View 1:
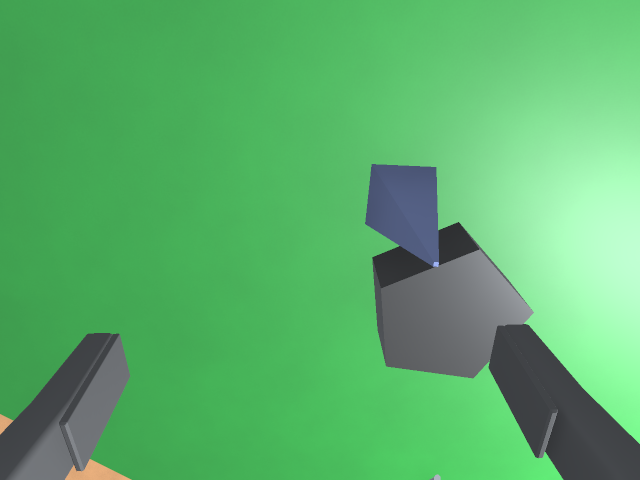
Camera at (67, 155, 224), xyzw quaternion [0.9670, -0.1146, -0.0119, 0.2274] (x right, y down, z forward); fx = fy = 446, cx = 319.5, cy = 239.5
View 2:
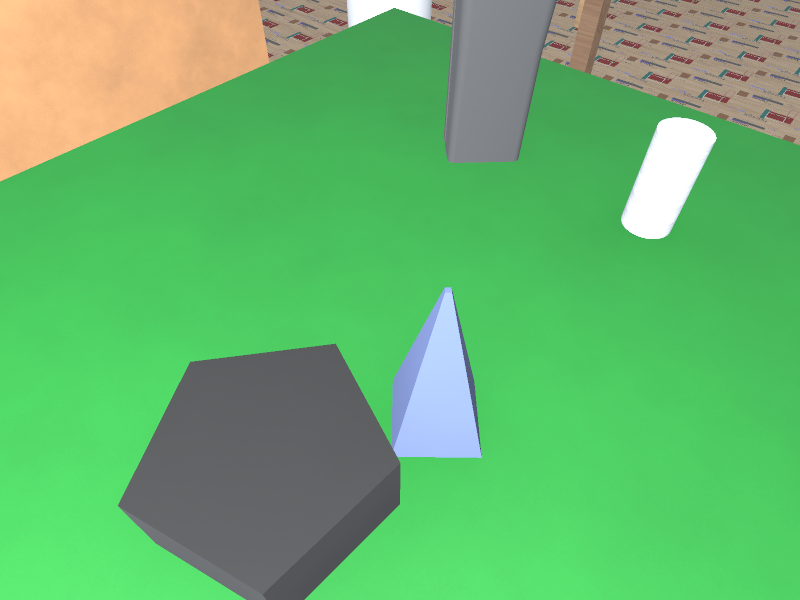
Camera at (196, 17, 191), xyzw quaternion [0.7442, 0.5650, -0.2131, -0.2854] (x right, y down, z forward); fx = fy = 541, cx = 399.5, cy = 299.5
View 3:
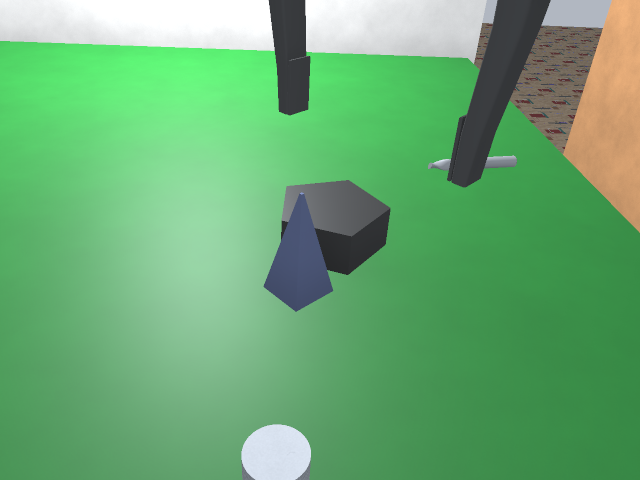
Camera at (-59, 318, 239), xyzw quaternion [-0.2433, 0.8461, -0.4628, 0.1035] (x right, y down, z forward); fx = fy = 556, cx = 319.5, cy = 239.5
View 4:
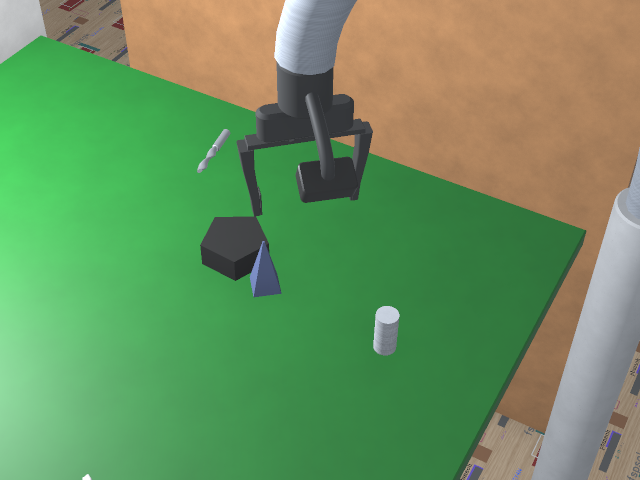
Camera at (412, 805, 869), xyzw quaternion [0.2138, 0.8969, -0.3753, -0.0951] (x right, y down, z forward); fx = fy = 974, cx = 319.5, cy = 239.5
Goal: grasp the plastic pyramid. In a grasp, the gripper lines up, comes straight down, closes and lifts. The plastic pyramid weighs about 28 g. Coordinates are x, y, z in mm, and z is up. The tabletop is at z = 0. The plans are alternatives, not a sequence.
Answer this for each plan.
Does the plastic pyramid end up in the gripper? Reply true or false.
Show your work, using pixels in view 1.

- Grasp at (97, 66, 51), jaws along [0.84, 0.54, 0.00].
Open fingertips: (339, 300) and (522, 142)
Their height above the table: 51 mm
Way in: clear.
The fingers overlap it by 24 mm from their tips.
Width at the pads: 16 mm
Once gripped, the pads press on it about 15° from head-on.
Weight: about 28 g
Center of mass: (407, 210), 1 mm horizontally from the middle of where it's gripped
The pads can hold that.
Answer: true

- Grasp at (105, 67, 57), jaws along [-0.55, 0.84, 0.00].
Open fingertips: (359, 142) and (515, 296)
Their height above the table: 57 mm
Way in: clear.
The fingers overlap it by 11 mm from their tips.
They meet a corner or a slope.
That's too steep for friction to hold.
Answer: false

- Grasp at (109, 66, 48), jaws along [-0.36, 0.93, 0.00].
Open fingertips: (388, 119) and (496, 298)
Their height above the table: 48 mm
Way in: clear.
The fingers overlap it by 9 mm from their tips.
They meet a corner or a slope.
That's too steep for friction to hold.
Answer: false

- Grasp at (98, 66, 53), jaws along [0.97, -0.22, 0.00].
Open fingertips: (305, 231) and (543, 227)
Their height above the table: 53 mm
Way in: clear.
The fingers overlap it by 22 mm from their tips.
Width at the pads: 11 mm
Once gripped, the pads press on it about 10° from head-on.
Weight: about 28 g
Center of mass: (407, 210), 2 mm horizontally from the middle of where it's gripped
The pads can hold that.
Answer: true

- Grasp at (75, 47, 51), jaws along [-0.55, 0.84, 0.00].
Open fingertips: (296, 203) and (450, 336)
Their height above the table: 51 mm
Way in: clear.
Between the pads: nothing. They close 10 mm to the side of it.
Answer: false
